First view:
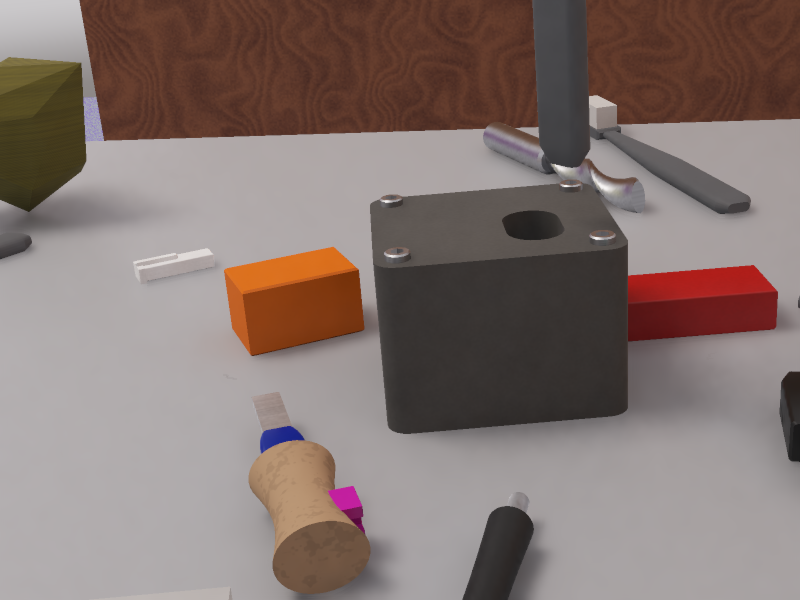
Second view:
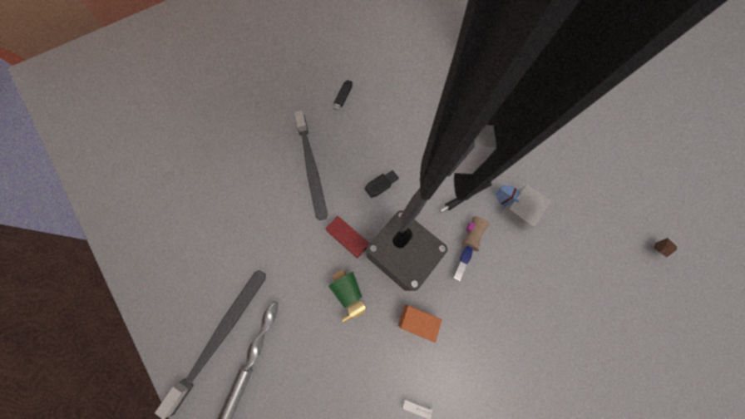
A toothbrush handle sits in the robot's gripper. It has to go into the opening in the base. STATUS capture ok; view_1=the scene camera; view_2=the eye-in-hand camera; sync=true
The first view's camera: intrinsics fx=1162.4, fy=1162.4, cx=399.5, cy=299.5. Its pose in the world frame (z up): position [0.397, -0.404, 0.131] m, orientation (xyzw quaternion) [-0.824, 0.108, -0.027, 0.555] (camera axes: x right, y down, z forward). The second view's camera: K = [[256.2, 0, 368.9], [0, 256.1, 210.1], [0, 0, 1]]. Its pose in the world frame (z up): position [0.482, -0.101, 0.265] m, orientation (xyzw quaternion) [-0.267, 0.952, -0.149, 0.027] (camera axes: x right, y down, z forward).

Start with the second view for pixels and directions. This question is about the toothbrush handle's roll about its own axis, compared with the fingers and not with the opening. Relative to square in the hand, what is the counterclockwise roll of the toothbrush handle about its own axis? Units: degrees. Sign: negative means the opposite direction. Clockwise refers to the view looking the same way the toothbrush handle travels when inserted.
-1
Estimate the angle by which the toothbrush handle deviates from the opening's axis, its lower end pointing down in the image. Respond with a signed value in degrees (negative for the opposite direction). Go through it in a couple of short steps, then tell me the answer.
Lower end at (400, 225)
50 mm back along its center line: (414, 206)
If it were straight, that would be at (411, 207)
The difference has a component of 0.4 px up in the image
At about 1.45 px/mm, that's 0.4 / 1.45 = 0.3 mm
Its back end leans asin(0.3 / 50) = 0° that way
Answer: 0
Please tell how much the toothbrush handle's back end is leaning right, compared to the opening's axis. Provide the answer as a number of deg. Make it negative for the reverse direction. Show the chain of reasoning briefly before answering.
Lower end at (400, 225)
50 mm back along its center line: (414, 206)
If it were straight, that would be at (411, 207)
The difference has a component of 2.6 px right
At about 1.52 px/mm, that's 2.6 / 1.52 = 1.7 mm
Its back end leans asin(1.7 / 50) = 2° that way, so its lower end points left
Answer: 2
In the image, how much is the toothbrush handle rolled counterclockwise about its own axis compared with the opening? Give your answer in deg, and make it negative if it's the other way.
38
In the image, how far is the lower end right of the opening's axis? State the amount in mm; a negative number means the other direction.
-3.5
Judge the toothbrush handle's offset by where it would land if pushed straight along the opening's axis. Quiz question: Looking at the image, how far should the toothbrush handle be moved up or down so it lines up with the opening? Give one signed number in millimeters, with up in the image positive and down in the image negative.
-7.2 mm
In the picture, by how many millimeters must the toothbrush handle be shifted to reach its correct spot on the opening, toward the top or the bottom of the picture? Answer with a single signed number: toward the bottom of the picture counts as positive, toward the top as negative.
+7.2 mm
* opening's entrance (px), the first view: (532, 224)
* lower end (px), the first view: (565, 163)
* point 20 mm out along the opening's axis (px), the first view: (529, 141)
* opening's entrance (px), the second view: (402, 237)
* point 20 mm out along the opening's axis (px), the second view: (406, 232)
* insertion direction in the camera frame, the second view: [-0.03, 0.30, 0.95]
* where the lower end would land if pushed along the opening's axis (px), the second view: (398, 229)
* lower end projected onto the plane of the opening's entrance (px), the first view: (566, 226)
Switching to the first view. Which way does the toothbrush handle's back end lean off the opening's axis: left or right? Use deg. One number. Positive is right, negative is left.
-1
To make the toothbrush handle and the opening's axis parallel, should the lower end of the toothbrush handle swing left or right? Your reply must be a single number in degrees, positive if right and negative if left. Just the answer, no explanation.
-1
